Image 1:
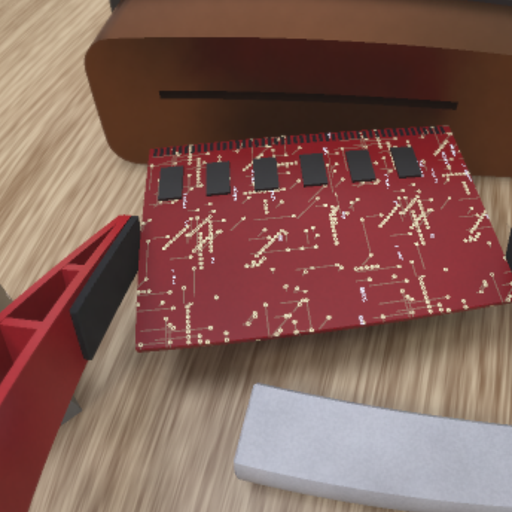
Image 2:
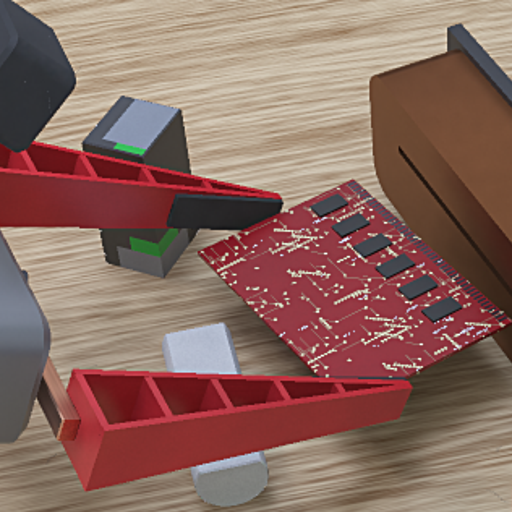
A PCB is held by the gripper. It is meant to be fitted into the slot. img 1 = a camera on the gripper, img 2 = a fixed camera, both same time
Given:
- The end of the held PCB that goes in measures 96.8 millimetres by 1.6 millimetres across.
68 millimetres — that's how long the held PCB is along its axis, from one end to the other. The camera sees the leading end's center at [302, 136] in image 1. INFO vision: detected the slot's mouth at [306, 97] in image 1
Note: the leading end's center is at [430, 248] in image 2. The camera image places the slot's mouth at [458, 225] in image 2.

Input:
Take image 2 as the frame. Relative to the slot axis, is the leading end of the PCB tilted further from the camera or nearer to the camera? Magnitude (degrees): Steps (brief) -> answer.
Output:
If it were straight, the PCB would be seen about 71° from end-on
It's seen about 64° from end-on
Its rear end leans 71 - 64 = 7° nearer to the camera, so its leading end points further from the camera
=> further, 7°

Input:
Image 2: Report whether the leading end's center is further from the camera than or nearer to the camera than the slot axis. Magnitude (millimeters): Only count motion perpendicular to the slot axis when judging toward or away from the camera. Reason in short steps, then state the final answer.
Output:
Image 2: leading end at [430, 248], slot at [458, 225]
Image 1: leading end at [302, 136], slot at [306, 97]
Let g be the gap along the axis, d the offset away from image 2's camera, and s the offset downward in image 2
s ≈ 4.5 mm
In image 2 it looks 12.2 mm out along the axis: 0.94 g + 0.34 d = 12.2
In image 1 it looks -0.2 mm across the axis (right is positive): -0.68 d + 0.73 s = -0.2
Solving: g = 11.1 mm, d = 5.1 mm
=> further, 5.1 mm

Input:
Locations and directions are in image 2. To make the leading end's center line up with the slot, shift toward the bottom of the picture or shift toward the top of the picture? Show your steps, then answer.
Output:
Leading end at [430, 248], slot at [458, 225]
Gap along the axis ≈ 11.1 mm
Pushed straight in, it lands at [458, 238]
Its miss has a component of 12.6 px toward the bottom of the picture
Scale that way ≈ 2.83 px/mm
Offset = 12.6 / 2.83 = 4.5 mm
=> up

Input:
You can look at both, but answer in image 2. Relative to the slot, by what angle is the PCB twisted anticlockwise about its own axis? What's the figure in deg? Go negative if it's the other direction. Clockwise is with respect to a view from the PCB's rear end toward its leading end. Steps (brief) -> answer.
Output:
Across its leading end, its midline runs from [357, 183] to [508, 318]
Matched to the slot, that would run from [357, 183] to [508, 318]
So it's rolled about 0°
=> 0
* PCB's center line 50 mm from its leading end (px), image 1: [324, 268]
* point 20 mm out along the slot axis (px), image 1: [302, 139]
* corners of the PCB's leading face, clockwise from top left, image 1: [157, 147], [441, 125], [440, 129], [158, 151]
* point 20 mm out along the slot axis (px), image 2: [407, 242]
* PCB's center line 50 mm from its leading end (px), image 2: [312, 306]
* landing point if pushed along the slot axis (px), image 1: [304, 113]

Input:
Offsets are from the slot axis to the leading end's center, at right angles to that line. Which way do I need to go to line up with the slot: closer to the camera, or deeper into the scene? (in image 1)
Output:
Closer to the camera.

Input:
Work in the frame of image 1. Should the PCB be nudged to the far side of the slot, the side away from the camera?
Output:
No
